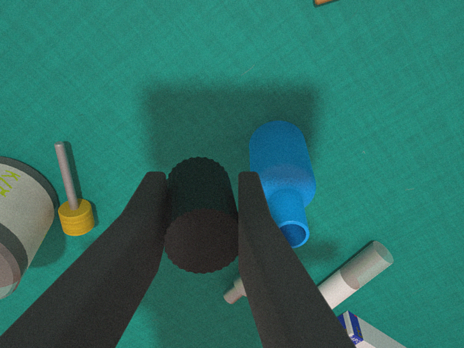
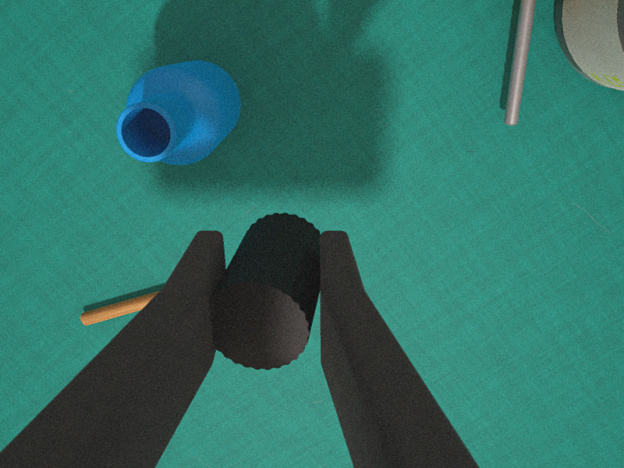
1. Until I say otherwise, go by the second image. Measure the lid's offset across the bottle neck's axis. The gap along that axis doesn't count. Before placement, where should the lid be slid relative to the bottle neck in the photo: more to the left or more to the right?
It should be slid more to the left.
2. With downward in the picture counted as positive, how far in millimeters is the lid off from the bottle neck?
+25 mm
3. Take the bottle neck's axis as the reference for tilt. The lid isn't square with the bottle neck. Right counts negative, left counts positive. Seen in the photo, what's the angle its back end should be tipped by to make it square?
-7°
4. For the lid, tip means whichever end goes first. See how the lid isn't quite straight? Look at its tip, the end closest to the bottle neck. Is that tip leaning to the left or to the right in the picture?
Right
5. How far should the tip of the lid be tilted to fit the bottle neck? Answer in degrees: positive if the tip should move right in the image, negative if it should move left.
-7°
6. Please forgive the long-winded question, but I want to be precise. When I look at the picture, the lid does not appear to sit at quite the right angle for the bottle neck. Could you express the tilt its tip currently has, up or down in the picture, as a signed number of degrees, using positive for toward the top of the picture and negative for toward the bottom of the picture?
+8°
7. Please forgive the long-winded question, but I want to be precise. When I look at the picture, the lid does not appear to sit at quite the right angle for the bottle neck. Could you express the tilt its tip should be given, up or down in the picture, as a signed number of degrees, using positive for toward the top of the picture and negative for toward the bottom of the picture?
-8°
